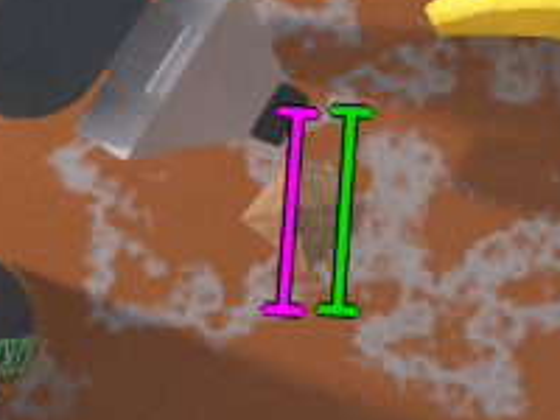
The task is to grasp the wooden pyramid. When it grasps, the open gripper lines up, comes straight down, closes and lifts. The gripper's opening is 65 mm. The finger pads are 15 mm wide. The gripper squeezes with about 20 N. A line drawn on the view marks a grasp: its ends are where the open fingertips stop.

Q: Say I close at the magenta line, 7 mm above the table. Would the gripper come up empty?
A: Yes.
